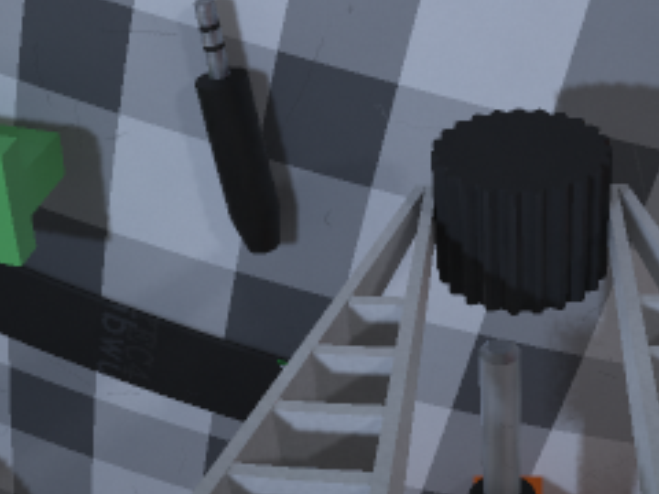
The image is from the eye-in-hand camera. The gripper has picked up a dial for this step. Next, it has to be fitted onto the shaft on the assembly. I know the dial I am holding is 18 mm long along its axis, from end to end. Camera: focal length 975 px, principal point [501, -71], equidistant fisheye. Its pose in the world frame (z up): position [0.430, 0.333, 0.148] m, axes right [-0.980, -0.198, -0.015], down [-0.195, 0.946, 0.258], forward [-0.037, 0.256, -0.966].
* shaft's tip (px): [499, 346]
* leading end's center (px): [522, 263]
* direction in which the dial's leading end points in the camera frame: [0.01, 0.96, 0.27]
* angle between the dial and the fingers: 90°
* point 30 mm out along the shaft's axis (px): [496, 156]
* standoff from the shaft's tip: 11.1 mm
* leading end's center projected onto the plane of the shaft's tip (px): [522, 327]
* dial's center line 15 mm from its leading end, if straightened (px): [522, 167]

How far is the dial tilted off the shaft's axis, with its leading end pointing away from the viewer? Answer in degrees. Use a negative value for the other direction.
1

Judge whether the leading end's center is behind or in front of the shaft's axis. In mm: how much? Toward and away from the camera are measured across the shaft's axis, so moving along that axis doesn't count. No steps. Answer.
behind, 4.3 mm

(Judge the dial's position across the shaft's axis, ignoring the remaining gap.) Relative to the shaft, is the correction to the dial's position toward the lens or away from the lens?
Toward the lens

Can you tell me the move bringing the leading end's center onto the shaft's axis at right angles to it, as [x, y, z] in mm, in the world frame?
[3.1, 0.7, 4.3]

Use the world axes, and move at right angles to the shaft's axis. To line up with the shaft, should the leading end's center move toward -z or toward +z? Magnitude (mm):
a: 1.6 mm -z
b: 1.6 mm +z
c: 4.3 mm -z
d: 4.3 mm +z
d
